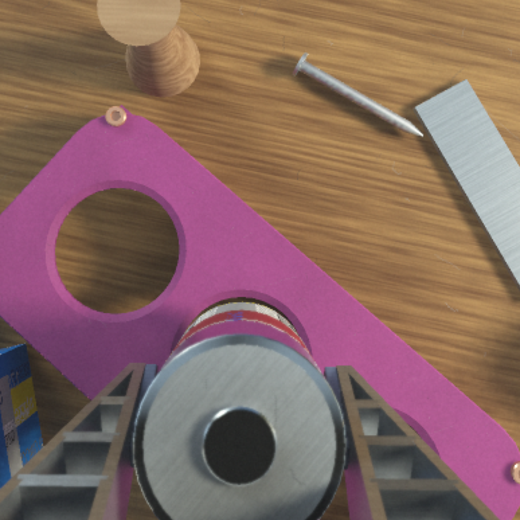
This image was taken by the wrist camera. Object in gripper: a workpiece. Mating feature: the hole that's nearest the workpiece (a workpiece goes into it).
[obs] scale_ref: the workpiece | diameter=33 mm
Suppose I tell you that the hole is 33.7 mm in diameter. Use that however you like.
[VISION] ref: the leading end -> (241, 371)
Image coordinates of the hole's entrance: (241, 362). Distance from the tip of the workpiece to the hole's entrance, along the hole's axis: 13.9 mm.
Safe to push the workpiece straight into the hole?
Yes. It's lined up and straight, so push it straight in.

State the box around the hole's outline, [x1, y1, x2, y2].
[177, 297, 305, 430]

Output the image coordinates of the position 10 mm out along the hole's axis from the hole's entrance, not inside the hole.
(241, 369)

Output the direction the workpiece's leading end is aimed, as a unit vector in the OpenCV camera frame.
[-0.02, 0.15, 0.99]

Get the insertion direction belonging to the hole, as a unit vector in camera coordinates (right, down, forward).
[-0.02, 0.14, 0.99]

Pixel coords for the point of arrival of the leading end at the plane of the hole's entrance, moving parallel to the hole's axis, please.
(241, 361)

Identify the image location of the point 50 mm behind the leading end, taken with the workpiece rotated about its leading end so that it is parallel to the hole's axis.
(240, 425)

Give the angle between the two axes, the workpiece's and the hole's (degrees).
0°
